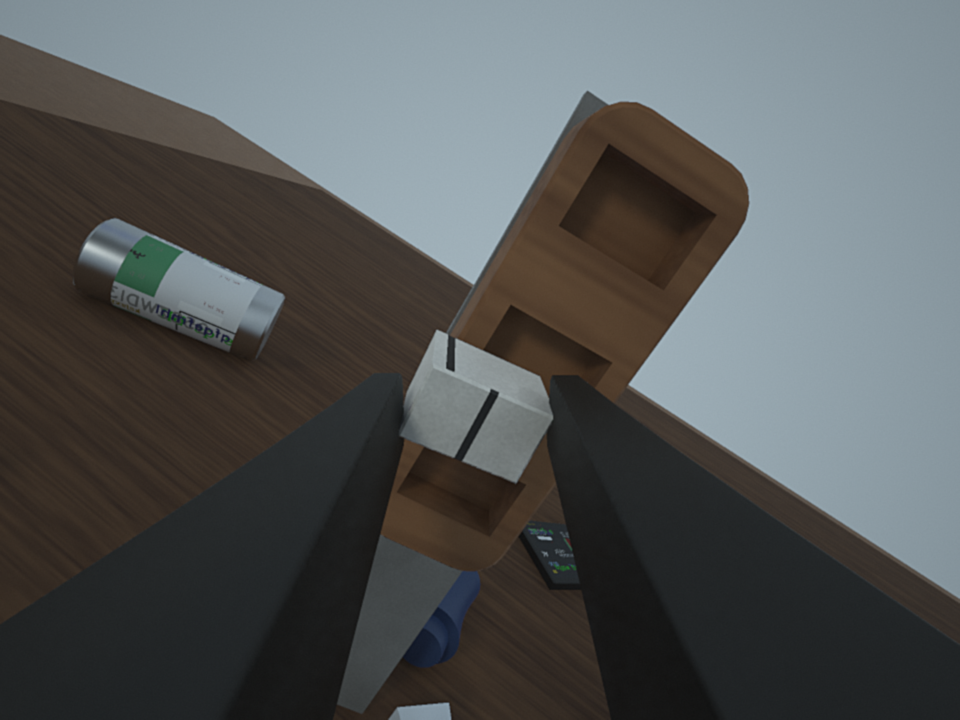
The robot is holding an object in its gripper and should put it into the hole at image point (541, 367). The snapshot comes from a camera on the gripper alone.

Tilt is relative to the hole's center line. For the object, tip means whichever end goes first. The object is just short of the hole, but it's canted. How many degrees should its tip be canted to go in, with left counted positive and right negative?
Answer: -2°
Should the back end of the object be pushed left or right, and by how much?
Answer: Left, 2°
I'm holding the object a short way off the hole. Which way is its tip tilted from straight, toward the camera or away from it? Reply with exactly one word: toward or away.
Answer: toward
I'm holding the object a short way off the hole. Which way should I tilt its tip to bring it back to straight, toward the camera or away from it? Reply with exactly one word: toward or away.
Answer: away
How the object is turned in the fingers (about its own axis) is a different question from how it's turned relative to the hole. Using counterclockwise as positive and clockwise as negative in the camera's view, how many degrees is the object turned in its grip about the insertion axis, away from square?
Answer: -25°
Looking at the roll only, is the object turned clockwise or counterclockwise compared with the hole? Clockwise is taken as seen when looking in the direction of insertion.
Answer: counterclockwise
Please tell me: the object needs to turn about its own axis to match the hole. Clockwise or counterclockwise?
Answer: clockwise
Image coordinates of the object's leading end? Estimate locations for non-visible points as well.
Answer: (473, 382)
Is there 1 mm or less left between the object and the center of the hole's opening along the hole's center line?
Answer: no
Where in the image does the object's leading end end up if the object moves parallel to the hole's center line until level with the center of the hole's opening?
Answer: (473, 375)
